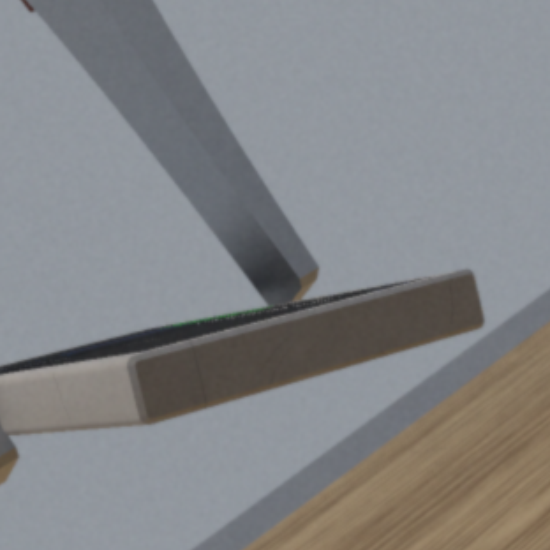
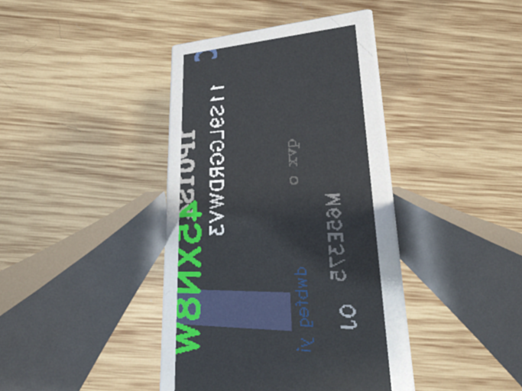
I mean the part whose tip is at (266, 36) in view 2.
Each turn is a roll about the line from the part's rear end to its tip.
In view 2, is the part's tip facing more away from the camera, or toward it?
Away
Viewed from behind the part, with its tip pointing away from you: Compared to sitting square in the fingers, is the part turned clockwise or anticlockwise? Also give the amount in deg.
15° anticlockwise
